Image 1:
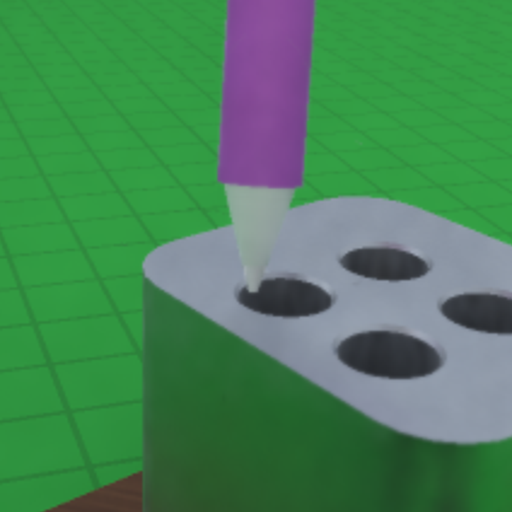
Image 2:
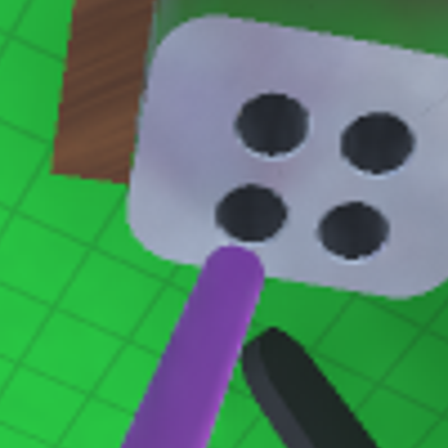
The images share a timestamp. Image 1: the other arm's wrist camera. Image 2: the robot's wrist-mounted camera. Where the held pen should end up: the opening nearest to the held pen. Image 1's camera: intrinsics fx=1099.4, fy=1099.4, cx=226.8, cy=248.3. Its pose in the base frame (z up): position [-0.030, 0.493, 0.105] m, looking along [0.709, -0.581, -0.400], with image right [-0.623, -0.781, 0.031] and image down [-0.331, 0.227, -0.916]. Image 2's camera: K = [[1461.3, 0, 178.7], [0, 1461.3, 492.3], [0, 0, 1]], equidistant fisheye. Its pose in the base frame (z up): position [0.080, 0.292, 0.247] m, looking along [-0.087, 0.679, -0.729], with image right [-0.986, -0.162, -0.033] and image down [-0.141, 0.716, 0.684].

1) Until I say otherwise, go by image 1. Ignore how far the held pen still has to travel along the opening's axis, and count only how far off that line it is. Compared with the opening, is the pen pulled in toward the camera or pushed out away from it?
Pulled in
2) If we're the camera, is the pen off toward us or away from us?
toward us
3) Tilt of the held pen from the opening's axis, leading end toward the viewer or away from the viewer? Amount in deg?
15° toward
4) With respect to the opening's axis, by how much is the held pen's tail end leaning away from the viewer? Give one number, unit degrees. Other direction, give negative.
+15
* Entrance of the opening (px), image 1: [285, 293]
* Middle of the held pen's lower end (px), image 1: [252, 291]
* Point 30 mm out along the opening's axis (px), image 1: [300, 36]
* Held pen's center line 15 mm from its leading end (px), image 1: [261, 159]
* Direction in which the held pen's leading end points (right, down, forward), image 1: [-0.06, 0.99, 0.15]
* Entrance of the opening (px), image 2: [252, 216]
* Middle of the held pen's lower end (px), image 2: [245, 245]
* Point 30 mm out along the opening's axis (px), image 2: [253, 328]
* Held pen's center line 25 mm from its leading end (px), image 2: [220, 306]
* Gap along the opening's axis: 1.5 mm
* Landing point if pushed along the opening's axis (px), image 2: [245, 240]
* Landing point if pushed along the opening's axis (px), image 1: [252, 303]
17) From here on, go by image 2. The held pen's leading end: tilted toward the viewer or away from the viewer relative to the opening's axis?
Away
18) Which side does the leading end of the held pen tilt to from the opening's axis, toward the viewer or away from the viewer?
Away
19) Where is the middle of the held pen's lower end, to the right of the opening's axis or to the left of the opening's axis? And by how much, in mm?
1.1 mm left
